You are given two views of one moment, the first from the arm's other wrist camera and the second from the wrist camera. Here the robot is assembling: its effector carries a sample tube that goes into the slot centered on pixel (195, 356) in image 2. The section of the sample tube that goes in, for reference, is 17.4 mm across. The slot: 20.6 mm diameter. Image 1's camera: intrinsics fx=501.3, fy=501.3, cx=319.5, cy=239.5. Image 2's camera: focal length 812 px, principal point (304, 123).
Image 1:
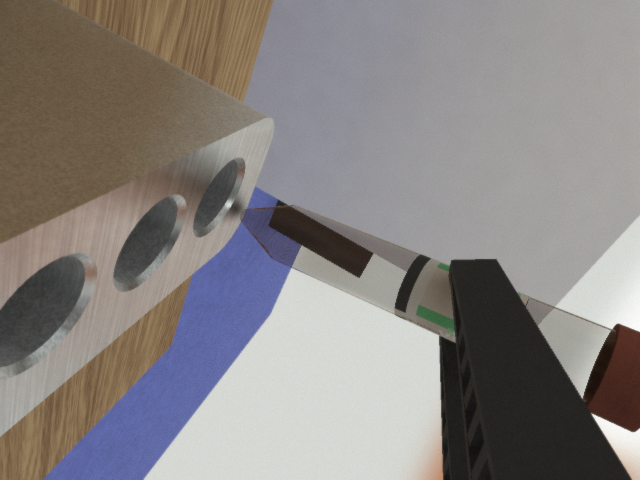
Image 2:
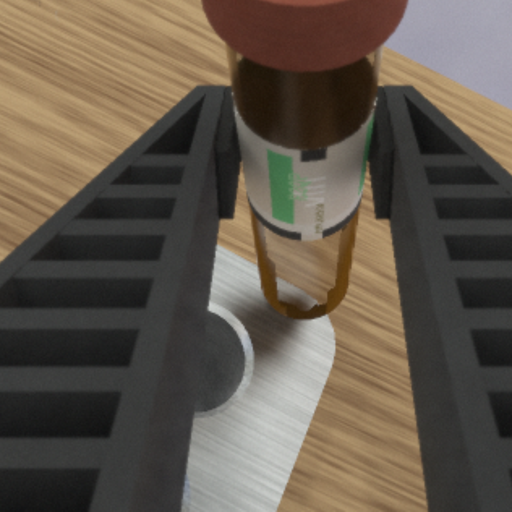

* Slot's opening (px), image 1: (220, 197)
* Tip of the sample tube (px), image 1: (244, 215)
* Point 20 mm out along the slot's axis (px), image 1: (287, 236)
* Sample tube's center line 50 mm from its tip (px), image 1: (390, 277)
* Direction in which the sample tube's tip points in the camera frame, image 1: [-0.84, -0.35, 0.41]
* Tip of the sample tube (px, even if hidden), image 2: (304, 300)
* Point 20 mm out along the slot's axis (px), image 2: (220, 318)
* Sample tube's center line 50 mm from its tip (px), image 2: (304, 201)
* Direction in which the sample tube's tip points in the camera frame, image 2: [0.00, 0.50, 0.87]
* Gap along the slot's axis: 0.9 mm
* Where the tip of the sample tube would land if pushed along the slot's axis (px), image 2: (303, 302)
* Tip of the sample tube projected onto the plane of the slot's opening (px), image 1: (242, 214)
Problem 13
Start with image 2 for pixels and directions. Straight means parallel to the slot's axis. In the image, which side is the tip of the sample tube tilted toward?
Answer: Right
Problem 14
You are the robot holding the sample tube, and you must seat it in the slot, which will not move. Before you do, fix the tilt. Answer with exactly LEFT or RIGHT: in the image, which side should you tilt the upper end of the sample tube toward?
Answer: RIGHT
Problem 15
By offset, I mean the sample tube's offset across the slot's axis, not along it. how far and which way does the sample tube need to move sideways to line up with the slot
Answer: 21.9 mm left
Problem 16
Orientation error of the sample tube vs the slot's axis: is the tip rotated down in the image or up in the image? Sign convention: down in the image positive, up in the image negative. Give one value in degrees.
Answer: -5
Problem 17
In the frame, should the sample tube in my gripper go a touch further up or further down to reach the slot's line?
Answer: down
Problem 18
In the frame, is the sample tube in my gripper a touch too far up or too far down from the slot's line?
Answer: up
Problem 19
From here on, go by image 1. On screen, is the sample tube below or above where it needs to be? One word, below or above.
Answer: below
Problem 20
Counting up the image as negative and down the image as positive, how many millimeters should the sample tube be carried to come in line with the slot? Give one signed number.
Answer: -0.9 mm
